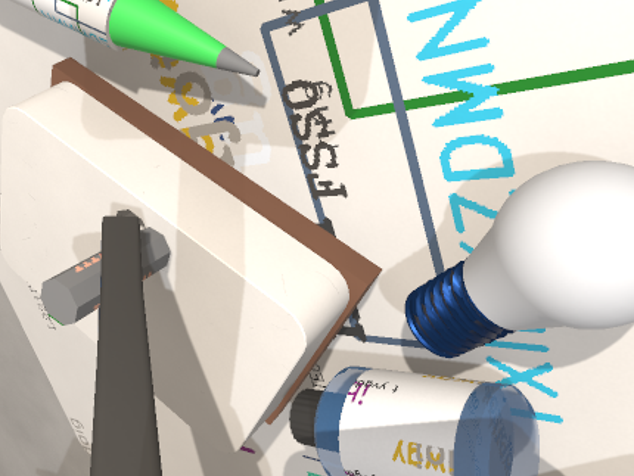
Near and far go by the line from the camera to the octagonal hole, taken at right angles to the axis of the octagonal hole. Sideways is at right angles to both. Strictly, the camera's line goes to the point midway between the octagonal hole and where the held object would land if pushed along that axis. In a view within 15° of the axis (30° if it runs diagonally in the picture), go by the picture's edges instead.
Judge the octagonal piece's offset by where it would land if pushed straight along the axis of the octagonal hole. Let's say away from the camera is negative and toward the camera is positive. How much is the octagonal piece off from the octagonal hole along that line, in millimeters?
+4.1 mm

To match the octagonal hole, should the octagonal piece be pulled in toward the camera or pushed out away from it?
Pushed out

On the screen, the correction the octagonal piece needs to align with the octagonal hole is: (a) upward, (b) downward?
(a) upward

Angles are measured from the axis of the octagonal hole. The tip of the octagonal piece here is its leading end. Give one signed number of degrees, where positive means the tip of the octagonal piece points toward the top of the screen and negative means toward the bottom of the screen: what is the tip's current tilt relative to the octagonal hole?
-5

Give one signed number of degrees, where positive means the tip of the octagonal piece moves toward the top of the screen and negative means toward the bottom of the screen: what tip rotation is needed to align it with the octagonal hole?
5

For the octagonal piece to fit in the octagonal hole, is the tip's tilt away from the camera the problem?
Yes
